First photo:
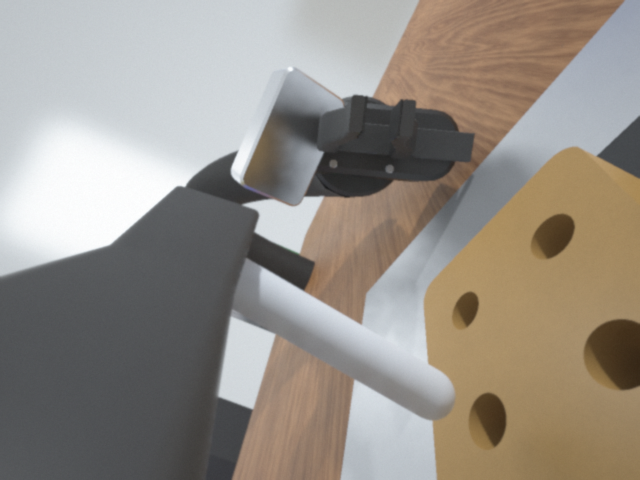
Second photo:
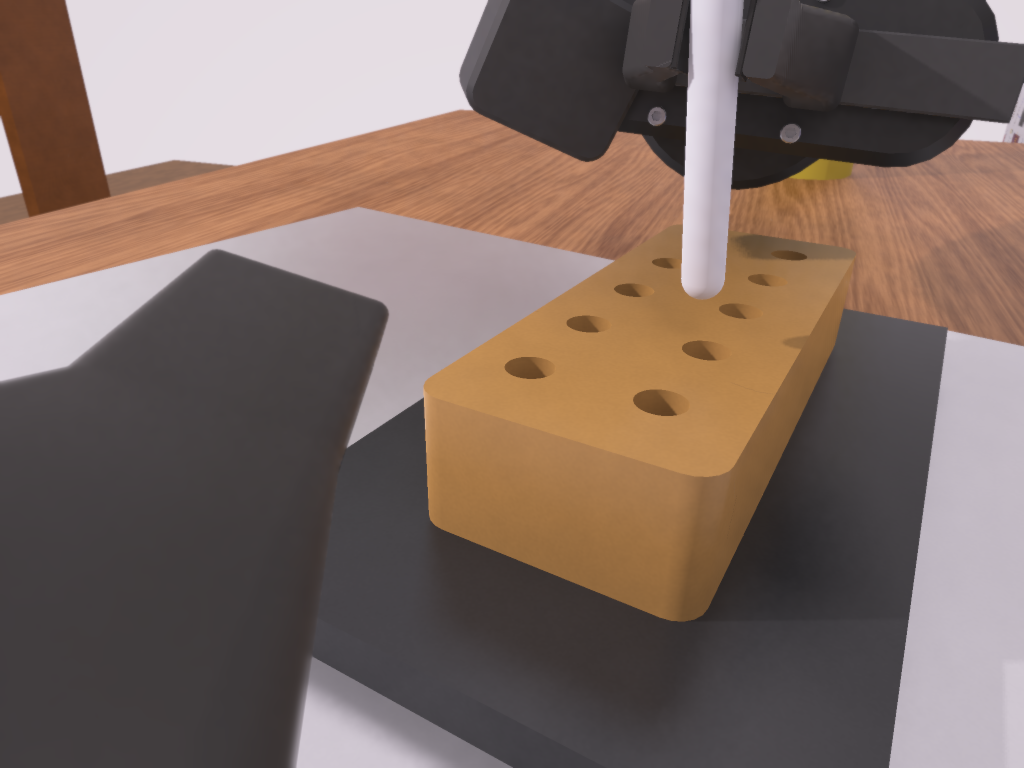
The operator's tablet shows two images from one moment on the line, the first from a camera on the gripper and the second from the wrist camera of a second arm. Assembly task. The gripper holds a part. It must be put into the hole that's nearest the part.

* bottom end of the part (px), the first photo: (449, 404)
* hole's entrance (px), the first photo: (486, 420)
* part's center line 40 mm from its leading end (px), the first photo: (255, 292)
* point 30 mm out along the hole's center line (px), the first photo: (346, 364)
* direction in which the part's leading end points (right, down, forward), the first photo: [0.86, 0.51, 0.04]
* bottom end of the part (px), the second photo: (701, 297)
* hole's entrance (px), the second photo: (706, 350)
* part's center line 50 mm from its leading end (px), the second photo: (715, 33)
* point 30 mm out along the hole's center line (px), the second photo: (727, 207)
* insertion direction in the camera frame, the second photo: [-0.02, 0.89, 0.45]
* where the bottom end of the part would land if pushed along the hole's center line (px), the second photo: (695, 344)
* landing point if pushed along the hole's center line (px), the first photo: (499, 424)
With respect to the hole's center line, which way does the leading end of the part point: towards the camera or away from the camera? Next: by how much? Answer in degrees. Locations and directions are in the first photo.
towards, 2°
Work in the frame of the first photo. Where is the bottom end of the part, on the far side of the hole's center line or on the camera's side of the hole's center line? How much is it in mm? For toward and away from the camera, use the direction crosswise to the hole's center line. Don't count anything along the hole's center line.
camera's side, 4 mm
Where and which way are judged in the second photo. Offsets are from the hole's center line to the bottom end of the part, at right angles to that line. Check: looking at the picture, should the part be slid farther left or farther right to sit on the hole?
Farther right
